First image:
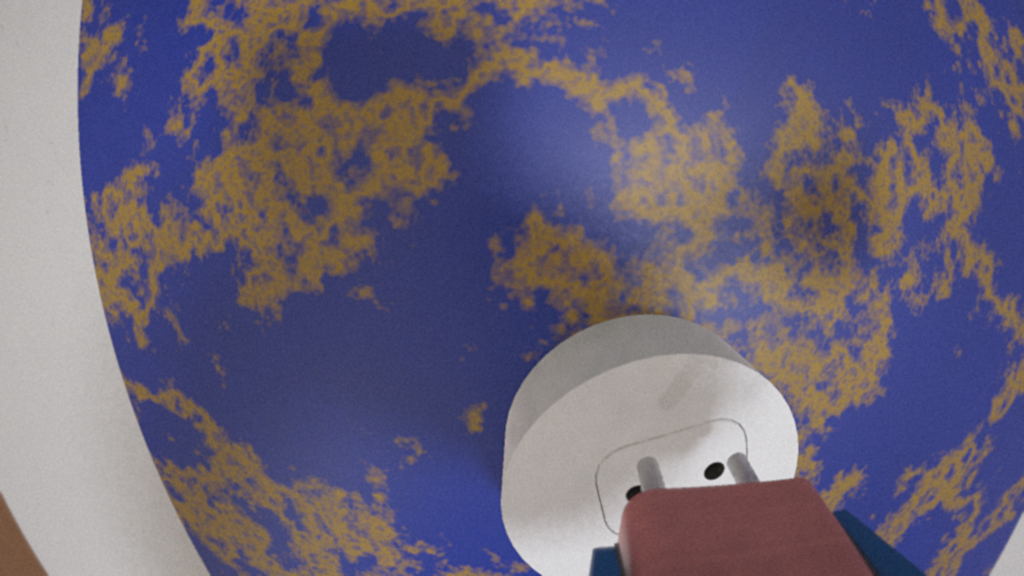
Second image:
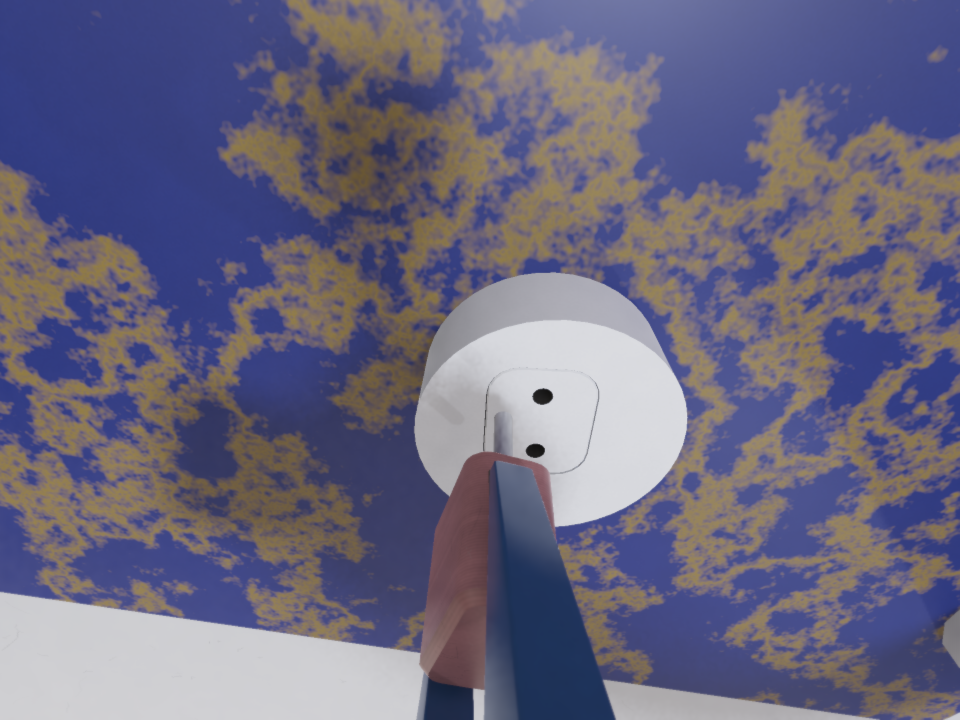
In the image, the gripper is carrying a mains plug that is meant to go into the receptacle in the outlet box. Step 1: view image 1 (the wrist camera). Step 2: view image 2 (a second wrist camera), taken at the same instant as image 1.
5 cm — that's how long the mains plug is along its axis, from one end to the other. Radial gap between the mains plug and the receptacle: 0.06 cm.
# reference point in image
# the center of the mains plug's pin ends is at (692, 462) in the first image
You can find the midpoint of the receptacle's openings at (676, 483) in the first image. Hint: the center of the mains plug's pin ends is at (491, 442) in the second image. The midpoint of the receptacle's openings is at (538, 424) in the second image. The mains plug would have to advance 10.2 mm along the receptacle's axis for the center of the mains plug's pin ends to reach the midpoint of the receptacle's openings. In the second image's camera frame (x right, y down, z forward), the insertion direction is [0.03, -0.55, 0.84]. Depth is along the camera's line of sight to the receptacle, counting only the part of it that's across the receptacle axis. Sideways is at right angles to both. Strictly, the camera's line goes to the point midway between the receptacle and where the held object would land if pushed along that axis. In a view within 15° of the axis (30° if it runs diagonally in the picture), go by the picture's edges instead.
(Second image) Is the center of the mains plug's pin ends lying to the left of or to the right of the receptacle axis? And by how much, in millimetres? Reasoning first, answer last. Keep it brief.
Tip at (491, 442), receptacle at (538, 424)
Gap along the axis ≈ 10.2 mm
Pushed straight in, it lands at (491, 417)
Its miss has a component of 47.1 px to the left
Scale that way ≈ 3.73 px/mm
Offset = 47.1 / 3.73 = 12.6 mm
Answer: 12.6 mm left
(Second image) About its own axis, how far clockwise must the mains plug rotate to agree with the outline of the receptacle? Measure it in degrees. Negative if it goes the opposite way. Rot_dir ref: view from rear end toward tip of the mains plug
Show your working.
Across its tip, its midline runs from (483, 440) to (498, 444)
Matched to the receptacle, that would run from (482, 442) to (499, 443)
So it's rolled about 15° clockwise
Answer: -15
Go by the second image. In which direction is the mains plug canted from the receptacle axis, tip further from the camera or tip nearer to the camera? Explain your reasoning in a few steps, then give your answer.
Tip at (491, 442)
10 mm back along its center line: (490, 473)
If it were straight, that would be at (490, 471)
The difference has a component of 2.1 px further from the camera
At about 3.06 px/mm, that's 2.1 / 3.06 = 0.7 mm
Its rear end leans asin(0.7 / 10) = 4° that way, so its tip points nearer to the camera
Answer: nearer
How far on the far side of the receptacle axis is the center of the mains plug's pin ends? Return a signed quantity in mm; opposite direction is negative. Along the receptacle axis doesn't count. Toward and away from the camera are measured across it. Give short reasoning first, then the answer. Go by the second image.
The second image: tip at (491, 442), receptacle at (538, 424)
The first image: tip at (692, 462), receptacle at (676, 483)
Let g be the gap along the axis, d the offset away from the second image's camera, and s the offset to the right in the second image
s ≈ -12.6 mm
In the second image it looks 3.4 mm out along the axis: 0.65 g + 0.76 d + 0.05 s = 3.4
In the first image it looks 4.7 mm across the axis (right is positive): -0.99 d - 0.11 s = 4.7
Solving: g = 10.1 mm, d = -3.3 mm
Answer: -3.3
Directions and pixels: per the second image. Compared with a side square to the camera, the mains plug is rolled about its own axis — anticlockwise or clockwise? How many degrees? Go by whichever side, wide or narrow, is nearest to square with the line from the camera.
17° clockwise
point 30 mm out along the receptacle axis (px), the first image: (717, 575)
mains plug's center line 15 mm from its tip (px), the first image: (711, 509)
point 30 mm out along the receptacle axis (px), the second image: (547, 512)
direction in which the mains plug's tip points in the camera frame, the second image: [0.04, -0.60, 0.80]
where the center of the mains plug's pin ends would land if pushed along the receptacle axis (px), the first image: (678, 436)
